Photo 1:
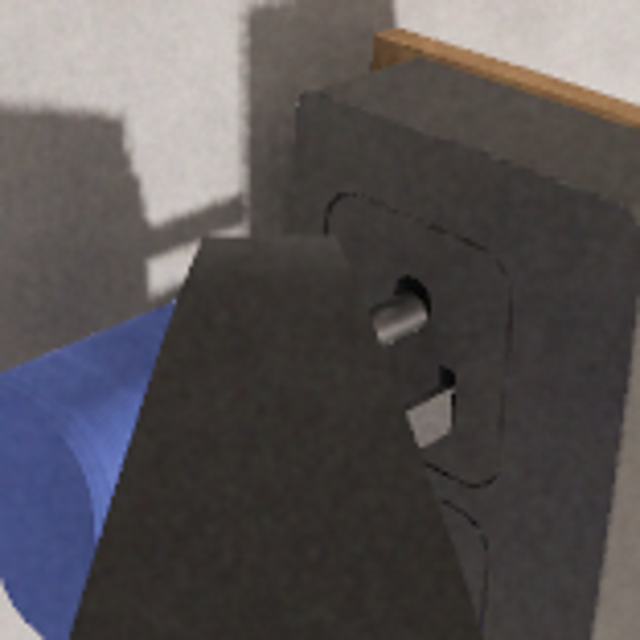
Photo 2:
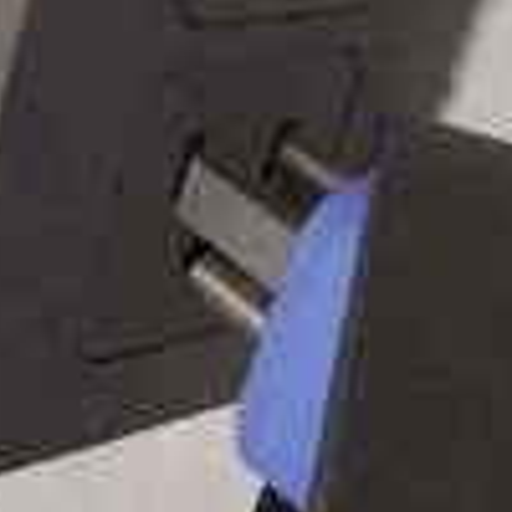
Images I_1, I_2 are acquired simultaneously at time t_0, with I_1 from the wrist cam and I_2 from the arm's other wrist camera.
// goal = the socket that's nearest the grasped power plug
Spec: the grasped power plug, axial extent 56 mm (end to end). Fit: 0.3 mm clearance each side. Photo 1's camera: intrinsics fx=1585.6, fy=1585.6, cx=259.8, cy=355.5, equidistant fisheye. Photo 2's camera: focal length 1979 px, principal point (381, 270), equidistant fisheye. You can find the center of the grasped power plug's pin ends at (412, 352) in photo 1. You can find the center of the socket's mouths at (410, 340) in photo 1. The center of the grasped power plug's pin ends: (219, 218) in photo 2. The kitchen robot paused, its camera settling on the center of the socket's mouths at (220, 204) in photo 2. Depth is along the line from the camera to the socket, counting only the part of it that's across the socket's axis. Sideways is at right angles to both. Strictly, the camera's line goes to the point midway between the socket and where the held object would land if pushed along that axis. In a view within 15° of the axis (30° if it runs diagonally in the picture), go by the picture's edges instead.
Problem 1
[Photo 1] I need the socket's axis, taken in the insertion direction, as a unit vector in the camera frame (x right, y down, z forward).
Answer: [0.74, -0.33, 0.59]

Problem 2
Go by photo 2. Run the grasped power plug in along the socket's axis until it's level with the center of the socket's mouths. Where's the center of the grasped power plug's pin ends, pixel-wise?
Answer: (205, 207)

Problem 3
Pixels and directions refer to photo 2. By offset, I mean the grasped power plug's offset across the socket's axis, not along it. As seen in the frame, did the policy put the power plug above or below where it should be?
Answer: Below

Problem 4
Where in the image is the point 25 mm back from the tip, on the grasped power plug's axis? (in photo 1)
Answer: (263, 424)

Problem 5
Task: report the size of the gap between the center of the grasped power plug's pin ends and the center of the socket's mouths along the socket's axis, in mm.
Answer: 2.0

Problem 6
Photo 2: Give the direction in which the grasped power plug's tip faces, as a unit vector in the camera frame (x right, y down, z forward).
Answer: [-0.70, -0.52, 0.48]

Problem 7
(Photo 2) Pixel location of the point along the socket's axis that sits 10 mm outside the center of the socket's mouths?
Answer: (289, 256)

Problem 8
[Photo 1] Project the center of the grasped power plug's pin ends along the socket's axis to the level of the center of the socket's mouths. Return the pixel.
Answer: (423, 346)

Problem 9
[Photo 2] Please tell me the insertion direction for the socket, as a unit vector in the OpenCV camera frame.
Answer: [-0.70, -0.52, 0.48]
